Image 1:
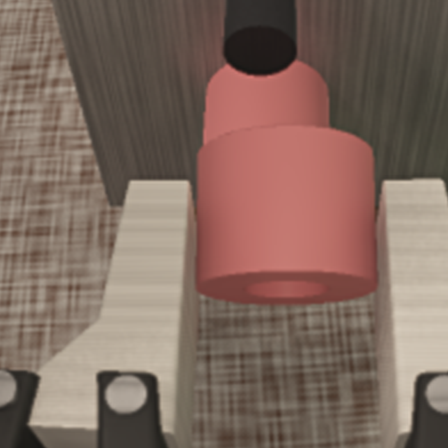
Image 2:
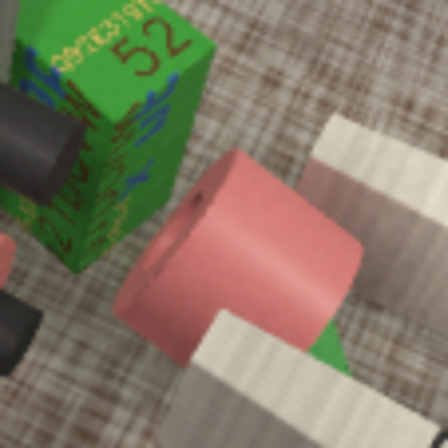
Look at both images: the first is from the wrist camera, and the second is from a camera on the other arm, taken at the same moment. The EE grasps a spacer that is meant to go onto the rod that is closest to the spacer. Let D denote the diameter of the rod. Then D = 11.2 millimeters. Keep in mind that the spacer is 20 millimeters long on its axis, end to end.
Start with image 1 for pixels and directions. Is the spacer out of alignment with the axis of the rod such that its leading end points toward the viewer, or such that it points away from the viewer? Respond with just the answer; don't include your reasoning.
Toward
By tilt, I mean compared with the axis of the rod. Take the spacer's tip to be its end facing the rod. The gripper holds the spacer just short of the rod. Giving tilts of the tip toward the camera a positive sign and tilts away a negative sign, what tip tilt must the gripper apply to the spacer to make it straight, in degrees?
-17°
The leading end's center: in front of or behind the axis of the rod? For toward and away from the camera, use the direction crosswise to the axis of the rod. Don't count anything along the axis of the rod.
Behind
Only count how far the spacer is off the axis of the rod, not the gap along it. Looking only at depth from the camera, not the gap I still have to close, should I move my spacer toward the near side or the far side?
Toward the near side.
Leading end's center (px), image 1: (285, 156)
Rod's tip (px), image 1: (259, 51)
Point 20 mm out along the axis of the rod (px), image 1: (257, 159)
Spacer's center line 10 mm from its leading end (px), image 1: (286, 222)
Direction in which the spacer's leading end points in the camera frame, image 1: [0.00, -0.94, 0.34]
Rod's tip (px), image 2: (63, 165)
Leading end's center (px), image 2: (173, 229)
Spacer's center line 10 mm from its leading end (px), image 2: (236, 277)
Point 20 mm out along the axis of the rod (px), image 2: (209, 242)
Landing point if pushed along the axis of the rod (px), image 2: (71, 175)
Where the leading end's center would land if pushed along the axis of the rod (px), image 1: (285, 80)
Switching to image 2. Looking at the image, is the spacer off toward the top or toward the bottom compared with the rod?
It's off toward the bottom of the image.
